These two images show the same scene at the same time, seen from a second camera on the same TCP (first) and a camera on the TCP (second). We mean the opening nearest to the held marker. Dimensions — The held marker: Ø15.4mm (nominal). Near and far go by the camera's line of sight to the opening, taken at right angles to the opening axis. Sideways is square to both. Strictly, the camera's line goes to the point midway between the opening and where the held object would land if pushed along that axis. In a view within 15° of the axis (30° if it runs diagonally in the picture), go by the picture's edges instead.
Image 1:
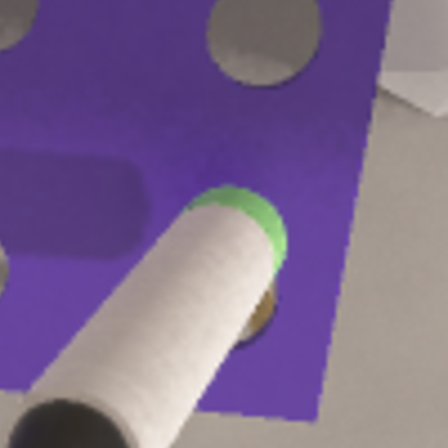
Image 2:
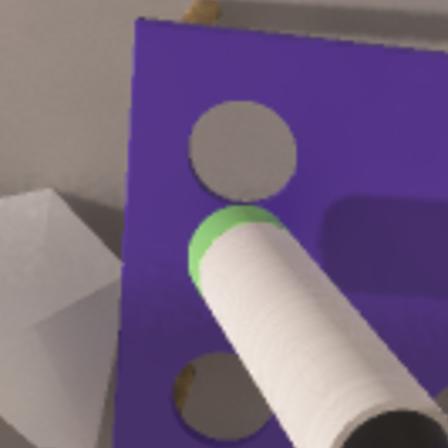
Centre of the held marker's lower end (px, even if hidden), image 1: [232, 237]
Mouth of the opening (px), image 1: [223, 300]
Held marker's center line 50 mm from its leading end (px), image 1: [139, 365]
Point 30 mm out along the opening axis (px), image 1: [245, 378]
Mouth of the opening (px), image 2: [241, 154]
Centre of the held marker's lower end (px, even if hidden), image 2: [238, 254]
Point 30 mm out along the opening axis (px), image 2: [219, 211]
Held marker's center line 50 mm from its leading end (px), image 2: [327, 376]
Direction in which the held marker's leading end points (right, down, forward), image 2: [-0.31, -0.33, 0.89]
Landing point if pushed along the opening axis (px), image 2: [244, 235]
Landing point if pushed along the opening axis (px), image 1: [226, 218]
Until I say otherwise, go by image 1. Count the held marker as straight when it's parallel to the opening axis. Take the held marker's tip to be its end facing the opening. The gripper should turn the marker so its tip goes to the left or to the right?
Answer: So the tip goes to the left.
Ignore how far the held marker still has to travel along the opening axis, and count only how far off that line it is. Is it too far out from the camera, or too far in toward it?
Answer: Too far in toward the camera, 12.0 mm.
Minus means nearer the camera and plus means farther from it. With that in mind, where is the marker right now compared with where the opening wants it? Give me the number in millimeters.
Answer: -12.0 mm
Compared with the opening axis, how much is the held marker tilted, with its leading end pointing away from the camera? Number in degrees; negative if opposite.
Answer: 6
